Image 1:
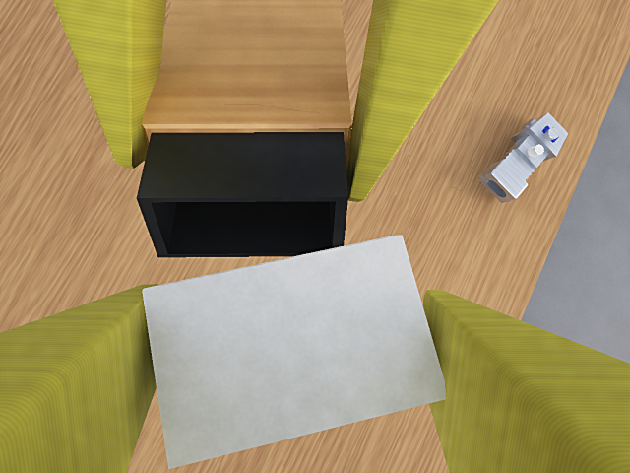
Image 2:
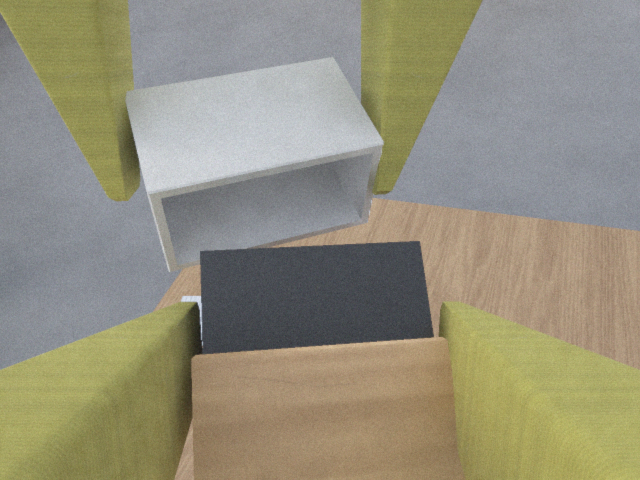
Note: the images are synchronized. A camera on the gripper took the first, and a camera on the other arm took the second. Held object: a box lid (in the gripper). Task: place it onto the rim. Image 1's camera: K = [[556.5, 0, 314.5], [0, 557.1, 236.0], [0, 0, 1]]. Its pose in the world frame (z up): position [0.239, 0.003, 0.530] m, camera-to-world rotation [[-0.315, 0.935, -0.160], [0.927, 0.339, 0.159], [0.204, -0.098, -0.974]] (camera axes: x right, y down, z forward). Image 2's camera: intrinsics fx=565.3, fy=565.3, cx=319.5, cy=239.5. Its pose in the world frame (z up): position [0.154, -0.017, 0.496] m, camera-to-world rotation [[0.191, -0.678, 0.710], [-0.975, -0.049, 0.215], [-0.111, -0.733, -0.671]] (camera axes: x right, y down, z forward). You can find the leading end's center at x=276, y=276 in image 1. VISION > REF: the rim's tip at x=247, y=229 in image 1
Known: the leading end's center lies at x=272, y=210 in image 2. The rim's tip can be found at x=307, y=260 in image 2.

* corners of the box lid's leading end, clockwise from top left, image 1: x=141, y=288, x=401, y=233, x=377, y=267, x=170, y=313
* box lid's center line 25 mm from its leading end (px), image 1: x=307, y=418
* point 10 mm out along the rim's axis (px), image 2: x=302, y=209
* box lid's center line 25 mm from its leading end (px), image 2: x=238, y=124
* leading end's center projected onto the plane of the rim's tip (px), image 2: x=276, y=262
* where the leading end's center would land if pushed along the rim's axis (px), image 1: x=277, y=231

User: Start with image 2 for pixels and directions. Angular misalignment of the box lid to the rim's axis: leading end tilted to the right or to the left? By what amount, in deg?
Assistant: right, 14°

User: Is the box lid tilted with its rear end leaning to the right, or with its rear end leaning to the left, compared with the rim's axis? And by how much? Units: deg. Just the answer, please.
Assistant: left, 14°

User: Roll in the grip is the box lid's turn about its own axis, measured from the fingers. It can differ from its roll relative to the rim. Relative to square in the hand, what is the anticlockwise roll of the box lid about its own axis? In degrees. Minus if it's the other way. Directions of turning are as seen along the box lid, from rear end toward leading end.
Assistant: -1

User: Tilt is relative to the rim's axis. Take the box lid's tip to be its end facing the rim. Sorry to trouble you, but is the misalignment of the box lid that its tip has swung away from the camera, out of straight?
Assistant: No

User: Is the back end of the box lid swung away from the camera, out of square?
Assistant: Yes
